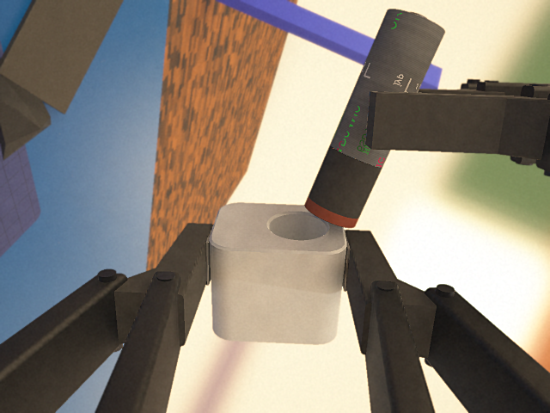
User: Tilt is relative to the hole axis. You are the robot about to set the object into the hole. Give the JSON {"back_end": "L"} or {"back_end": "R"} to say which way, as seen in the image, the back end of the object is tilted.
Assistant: {"back_end": "R"}
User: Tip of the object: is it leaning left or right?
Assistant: Left.
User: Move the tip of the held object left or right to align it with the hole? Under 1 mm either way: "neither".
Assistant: left
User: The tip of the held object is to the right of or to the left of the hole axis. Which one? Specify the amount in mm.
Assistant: right, 10 mm
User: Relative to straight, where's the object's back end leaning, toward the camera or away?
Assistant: It's leaning away from the camera.
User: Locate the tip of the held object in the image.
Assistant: [329, 216]
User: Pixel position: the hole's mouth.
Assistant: [298, 224]
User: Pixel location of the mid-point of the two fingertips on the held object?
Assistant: [361, 114]
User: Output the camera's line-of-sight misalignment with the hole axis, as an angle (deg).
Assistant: 62°
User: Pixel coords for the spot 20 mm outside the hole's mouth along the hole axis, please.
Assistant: [301, 168]
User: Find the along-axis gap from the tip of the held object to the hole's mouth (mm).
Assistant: 4 mm
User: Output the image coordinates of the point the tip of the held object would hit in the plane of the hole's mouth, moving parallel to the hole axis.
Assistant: [328, 225]
